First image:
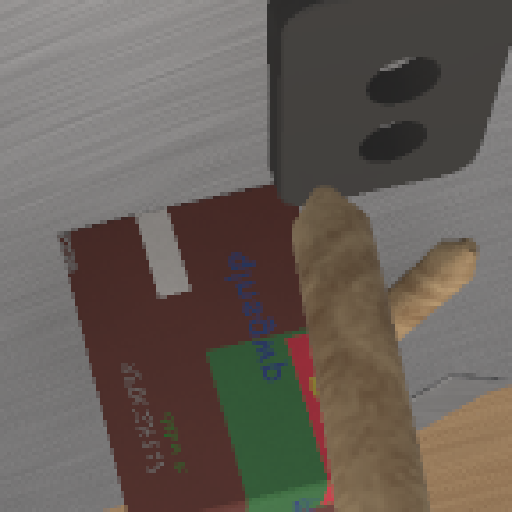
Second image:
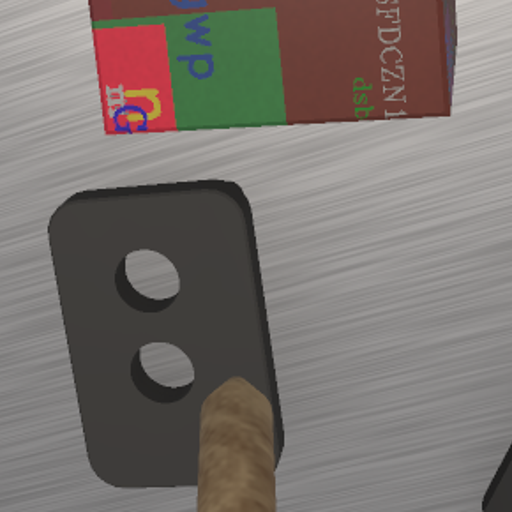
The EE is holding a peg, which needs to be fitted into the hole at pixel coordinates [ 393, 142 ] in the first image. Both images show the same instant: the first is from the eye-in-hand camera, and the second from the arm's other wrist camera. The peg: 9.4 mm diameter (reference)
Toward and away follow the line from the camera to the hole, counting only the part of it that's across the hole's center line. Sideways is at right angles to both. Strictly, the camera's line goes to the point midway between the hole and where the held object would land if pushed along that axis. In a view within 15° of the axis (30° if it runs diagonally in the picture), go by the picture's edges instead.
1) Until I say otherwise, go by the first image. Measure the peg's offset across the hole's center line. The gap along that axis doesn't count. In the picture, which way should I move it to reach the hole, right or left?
right

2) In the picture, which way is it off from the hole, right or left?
left

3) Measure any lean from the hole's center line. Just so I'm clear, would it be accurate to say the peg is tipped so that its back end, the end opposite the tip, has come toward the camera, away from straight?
Yes

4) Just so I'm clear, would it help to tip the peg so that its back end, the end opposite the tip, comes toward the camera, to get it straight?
No

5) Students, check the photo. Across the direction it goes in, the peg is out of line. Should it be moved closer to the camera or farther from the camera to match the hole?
Farther

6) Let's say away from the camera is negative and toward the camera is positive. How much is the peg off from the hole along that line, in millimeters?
+15 mm

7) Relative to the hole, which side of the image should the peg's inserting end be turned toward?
Left
